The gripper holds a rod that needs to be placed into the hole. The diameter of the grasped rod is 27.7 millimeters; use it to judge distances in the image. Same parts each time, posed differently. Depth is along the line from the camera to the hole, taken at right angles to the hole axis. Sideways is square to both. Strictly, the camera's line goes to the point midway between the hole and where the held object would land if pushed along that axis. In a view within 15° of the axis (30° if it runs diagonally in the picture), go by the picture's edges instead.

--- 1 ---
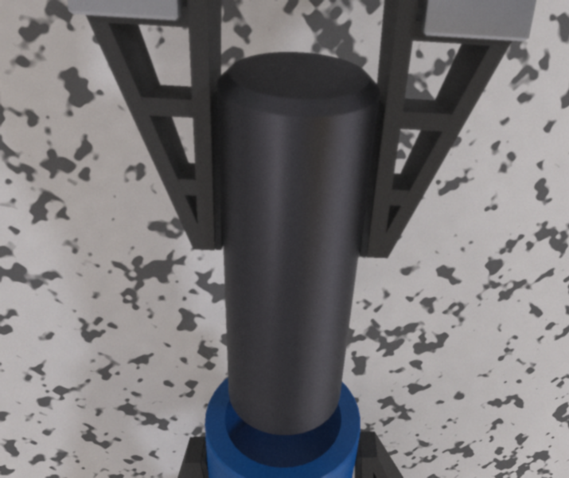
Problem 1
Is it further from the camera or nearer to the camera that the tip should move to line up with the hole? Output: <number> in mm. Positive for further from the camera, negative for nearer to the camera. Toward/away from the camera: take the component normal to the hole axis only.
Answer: 0.0
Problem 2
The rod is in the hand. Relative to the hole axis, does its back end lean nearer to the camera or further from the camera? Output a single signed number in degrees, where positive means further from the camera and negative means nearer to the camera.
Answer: 0

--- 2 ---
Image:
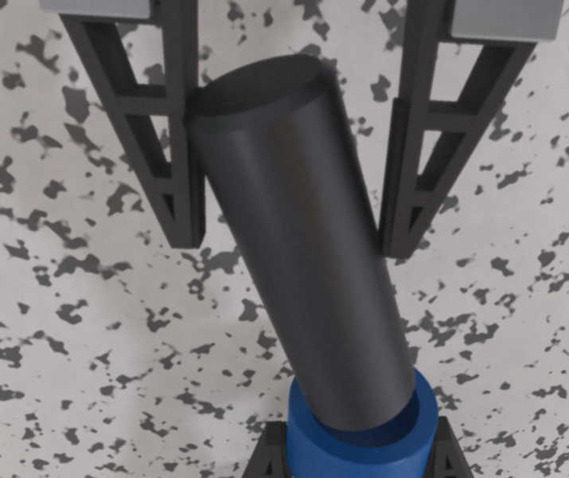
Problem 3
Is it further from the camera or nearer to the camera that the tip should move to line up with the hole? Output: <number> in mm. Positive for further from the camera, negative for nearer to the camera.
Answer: 5.9
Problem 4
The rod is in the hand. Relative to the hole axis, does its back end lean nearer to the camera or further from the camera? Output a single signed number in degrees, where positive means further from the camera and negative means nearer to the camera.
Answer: -5

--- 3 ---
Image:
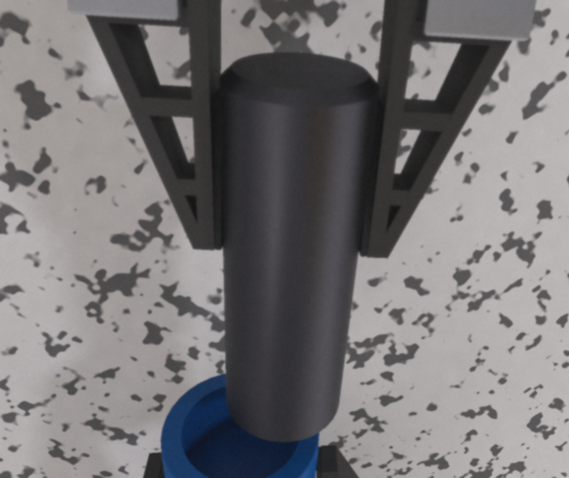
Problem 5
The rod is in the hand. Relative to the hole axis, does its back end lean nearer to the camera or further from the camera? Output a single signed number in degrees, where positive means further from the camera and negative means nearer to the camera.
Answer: 2

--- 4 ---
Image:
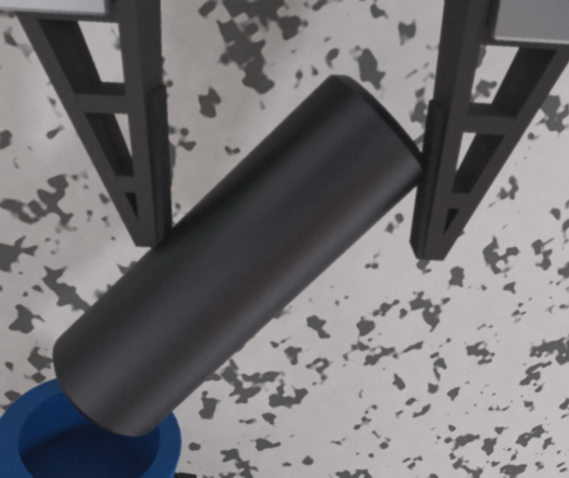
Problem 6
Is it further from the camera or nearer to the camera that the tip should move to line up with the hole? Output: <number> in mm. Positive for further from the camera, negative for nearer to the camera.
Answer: 0.7
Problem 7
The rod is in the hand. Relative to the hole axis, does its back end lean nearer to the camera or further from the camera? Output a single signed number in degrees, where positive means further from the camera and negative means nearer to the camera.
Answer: 10

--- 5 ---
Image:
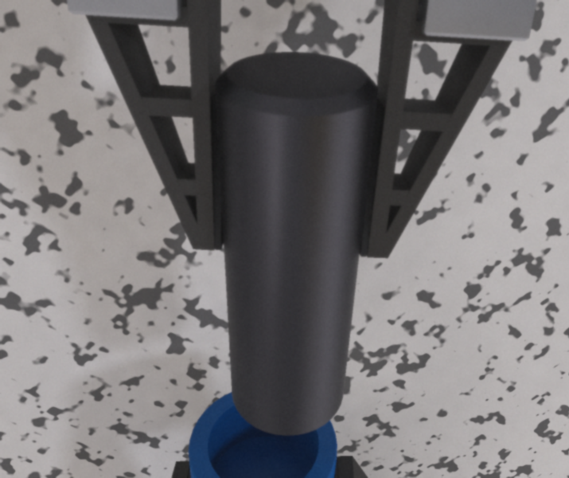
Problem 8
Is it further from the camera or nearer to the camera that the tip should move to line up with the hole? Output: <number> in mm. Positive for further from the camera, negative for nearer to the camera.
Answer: 0.8
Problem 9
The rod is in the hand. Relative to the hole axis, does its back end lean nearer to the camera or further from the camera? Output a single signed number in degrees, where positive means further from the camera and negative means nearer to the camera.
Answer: 0

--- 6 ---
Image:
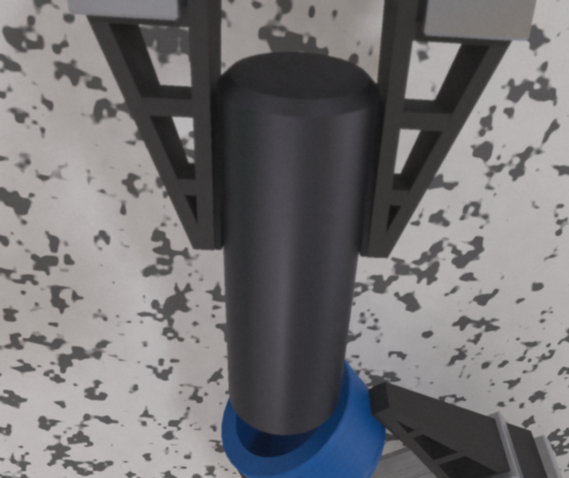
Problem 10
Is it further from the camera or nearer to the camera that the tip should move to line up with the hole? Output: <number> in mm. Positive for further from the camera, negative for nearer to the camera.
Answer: 6.9
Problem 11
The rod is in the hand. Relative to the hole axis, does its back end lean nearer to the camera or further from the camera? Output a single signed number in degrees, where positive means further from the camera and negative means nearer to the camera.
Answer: -16

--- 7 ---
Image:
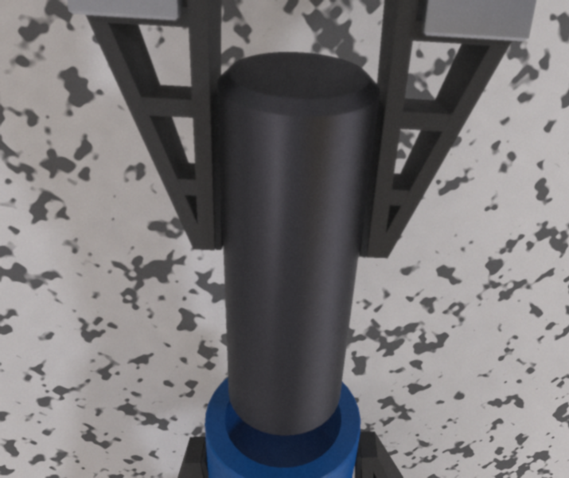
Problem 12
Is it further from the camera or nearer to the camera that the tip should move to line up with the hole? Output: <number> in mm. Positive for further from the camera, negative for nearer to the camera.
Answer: 0.0
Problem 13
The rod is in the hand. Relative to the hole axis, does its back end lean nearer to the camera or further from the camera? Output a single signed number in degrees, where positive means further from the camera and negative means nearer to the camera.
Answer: 0

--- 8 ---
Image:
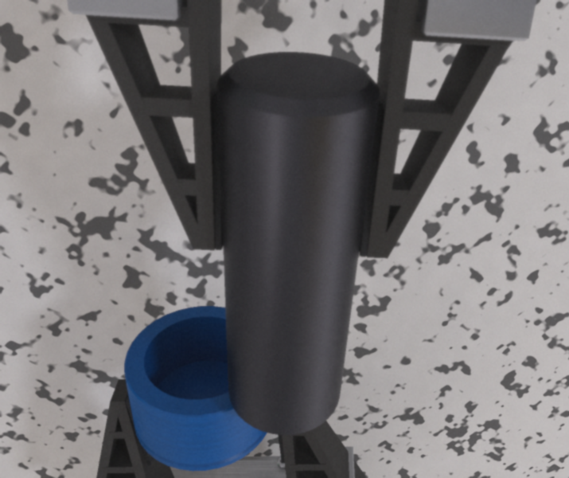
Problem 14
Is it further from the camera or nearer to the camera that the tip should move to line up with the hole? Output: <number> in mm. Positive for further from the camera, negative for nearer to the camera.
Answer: 16.2
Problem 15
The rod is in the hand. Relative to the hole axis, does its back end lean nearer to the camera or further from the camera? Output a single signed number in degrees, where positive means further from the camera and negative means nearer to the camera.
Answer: 0
